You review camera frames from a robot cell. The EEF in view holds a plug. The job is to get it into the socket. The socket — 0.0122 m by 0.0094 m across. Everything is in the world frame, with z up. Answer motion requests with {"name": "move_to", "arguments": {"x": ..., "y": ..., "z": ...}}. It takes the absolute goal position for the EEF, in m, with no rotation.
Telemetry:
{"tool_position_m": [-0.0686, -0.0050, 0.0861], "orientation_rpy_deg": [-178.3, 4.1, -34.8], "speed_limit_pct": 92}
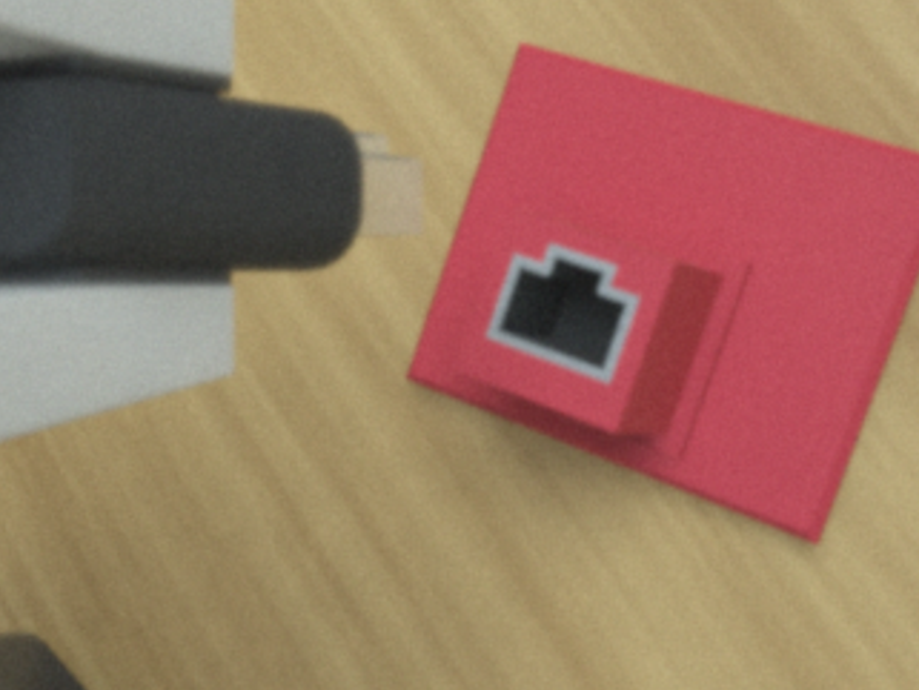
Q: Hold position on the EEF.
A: {"name": "move_to", "arguments": {"x": -0.0686, "y": -0.0050, "z": 0.0861}}
